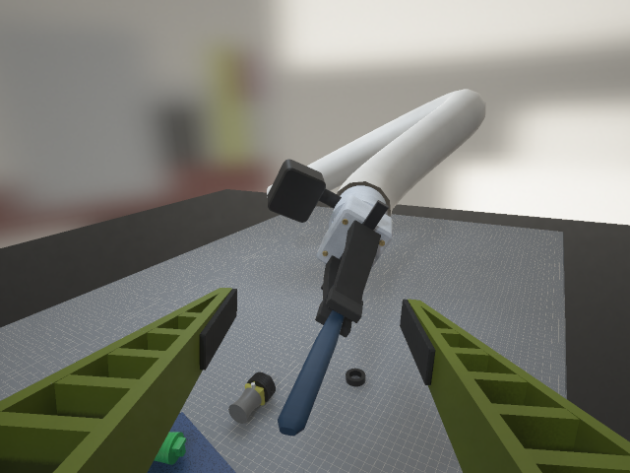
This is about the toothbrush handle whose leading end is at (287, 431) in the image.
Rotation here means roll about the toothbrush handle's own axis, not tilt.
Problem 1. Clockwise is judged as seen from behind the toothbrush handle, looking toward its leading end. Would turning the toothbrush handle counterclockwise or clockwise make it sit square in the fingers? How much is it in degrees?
counterclockwise, 31.8°
